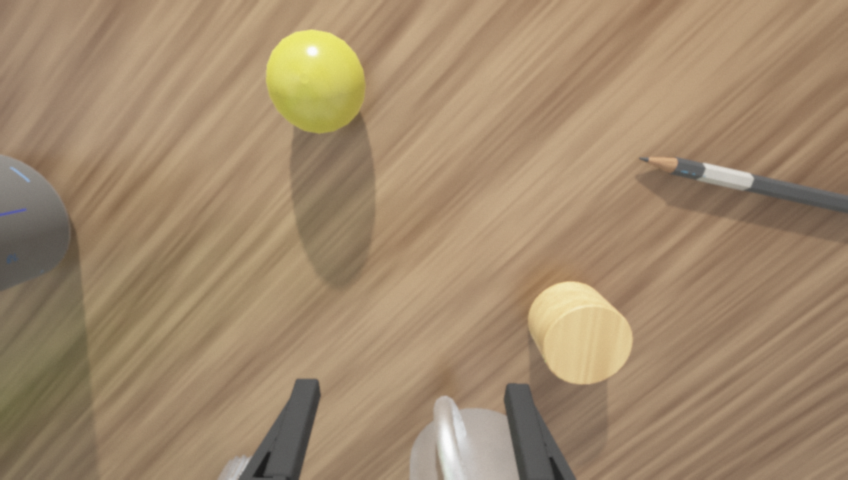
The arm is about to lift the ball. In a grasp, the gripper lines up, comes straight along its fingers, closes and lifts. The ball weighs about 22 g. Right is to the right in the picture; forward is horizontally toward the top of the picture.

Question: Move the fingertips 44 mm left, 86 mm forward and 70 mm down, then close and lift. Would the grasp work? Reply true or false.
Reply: false

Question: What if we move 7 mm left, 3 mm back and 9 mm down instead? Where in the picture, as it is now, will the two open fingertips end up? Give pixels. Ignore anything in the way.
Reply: (307, 380) and (479, 384)

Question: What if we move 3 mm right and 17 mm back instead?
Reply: (331, 427) and (510, 431)

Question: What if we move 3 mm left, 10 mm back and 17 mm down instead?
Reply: (324, 383) and (486, 387)

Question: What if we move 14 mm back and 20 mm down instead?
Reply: (334, 387) and (493, 391)
